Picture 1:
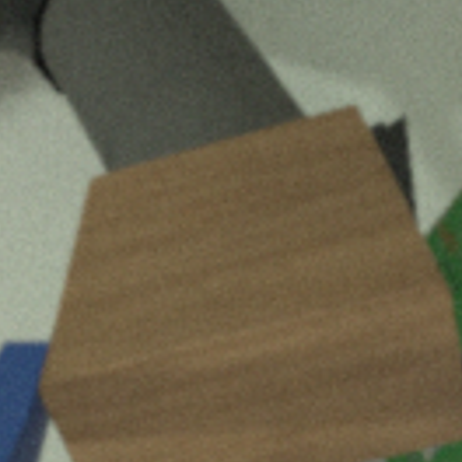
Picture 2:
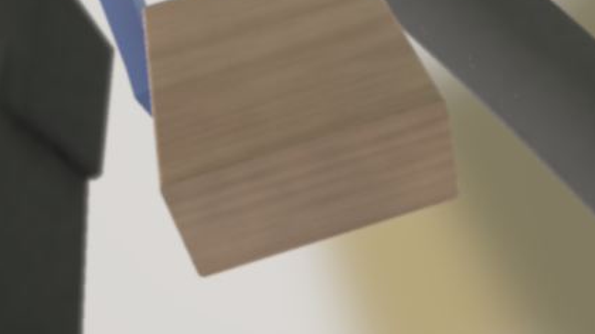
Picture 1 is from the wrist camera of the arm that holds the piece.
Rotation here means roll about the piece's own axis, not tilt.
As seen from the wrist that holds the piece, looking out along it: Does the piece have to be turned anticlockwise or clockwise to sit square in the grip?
clockwise

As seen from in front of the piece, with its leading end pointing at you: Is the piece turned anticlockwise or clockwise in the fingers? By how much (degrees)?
clockwise, 16 deg

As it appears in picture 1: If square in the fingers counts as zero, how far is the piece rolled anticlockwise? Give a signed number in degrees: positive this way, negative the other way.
16

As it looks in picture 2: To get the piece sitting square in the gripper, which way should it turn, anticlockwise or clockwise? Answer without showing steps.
anticlockwise
